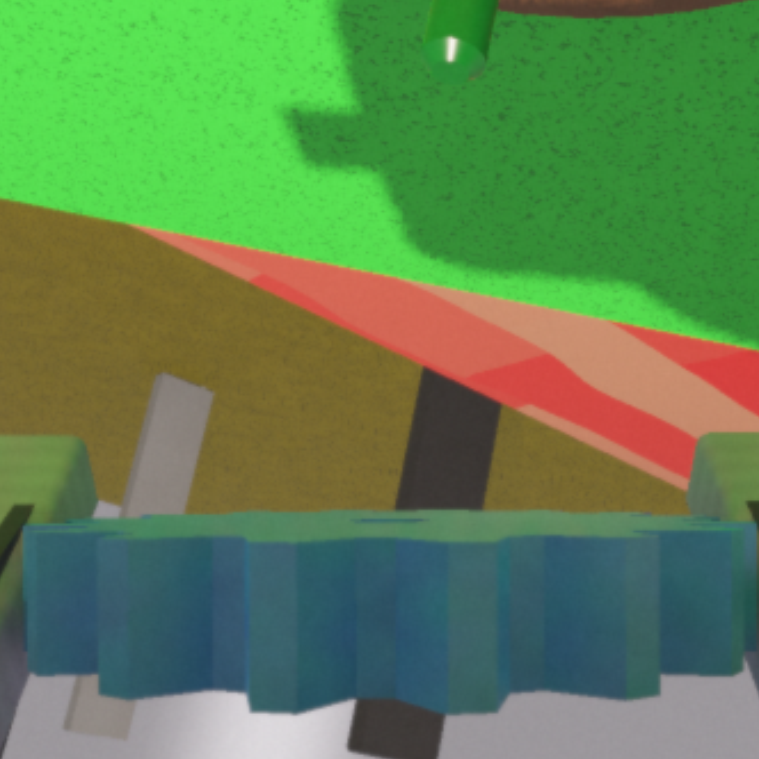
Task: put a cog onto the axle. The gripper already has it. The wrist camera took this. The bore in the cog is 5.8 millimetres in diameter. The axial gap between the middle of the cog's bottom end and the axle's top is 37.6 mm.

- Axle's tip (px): (450, 72)
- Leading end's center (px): (388, 520)
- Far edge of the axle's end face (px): (448, 84)
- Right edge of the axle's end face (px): (468, 76)
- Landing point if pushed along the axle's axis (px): (481, 60)
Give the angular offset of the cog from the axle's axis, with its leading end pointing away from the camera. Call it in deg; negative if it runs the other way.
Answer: -14
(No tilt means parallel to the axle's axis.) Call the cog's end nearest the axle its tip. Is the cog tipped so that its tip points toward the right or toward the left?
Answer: Its tip points toward the left.
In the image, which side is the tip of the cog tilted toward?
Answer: Left
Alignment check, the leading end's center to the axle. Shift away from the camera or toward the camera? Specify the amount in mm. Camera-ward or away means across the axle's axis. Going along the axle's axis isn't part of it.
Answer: Away, 2.3 mm
